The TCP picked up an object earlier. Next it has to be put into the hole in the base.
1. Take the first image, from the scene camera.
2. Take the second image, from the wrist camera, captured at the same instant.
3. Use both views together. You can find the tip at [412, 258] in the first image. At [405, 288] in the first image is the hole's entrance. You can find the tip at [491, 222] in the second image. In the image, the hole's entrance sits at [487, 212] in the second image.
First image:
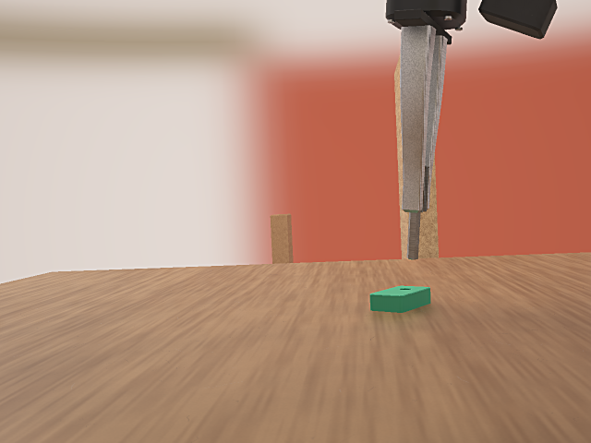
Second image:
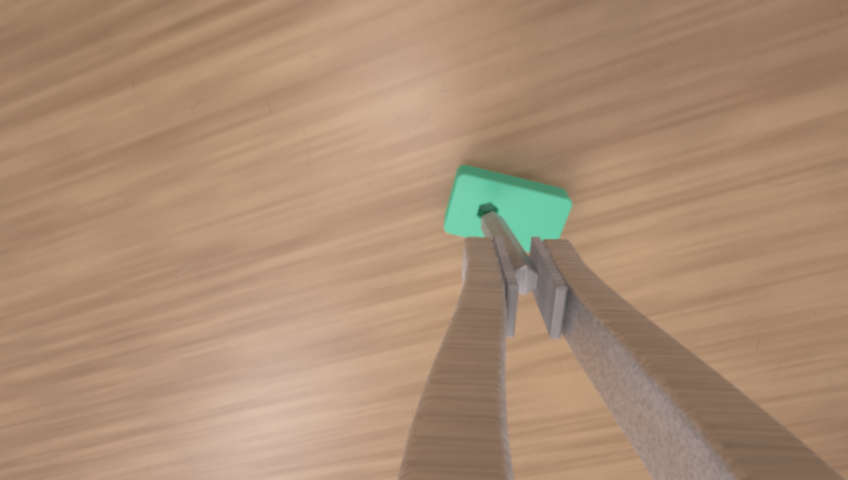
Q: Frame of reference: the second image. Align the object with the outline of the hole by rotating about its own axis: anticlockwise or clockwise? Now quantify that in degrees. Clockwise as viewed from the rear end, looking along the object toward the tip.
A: clockwise, 11 deg
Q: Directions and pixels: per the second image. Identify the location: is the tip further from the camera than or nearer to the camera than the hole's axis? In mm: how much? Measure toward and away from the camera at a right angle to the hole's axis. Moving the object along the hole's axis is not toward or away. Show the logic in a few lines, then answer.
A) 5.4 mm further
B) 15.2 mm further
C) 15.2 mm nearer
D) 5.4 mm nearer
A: The second image: tip at [491, 222], hole at [487, 212]
The first image: tip at [412, 258], hole at [405, 288]
Let g be the gap along the axis, d the offset away from the second image's camera, and s the offset to the right in the second image
s ≈ 0.7 mm
In the second image it looks 3.3 mm out along the axis: 0.4 g + 0.92 d = 3.3
In the first image it looks 20.4 mm out along the axis: 0.99 g + 0.01 d - 0.14 s = 20.4
Solving: g = 20.8 mm, d = -5.4 mm
So: D
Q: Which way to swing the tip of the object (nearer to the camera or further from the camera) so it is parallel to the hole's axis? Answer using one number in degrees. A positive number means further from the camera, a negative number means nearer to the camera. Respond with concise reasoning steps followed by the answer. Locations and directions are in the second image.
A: If it were straight, the object would be seen about 25° from end-on
It's seen about 20° from end-on
Its rear end leans 25 - 20 = 5° nearer to the camera, so its tip points further from the camera
So: -5
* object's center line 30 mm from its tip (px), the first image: [414, 215]
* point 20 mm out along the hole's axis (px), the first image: [404, 259]
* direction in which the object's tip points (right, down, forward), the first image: [-0.02, 0.99, 0.17]
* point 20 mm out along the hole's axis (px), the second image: [491, 235]
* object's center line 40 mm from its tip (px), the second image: [518, 269]
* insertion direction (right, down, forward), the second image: [0.06, -0.45, 0.89]
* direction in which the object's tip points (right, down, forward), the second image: [-0.04, -0.34, 0.94]
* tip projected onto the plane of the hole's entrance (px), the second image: [487, 198]
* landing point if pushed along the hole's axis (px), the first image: [413, 289]
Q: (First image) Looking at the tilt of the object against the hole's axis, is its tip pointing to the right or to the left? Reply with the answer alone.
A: left
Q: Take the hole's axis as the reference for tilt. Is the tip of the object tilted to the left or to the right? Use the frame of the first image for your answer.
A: The tip is tilted to the left.
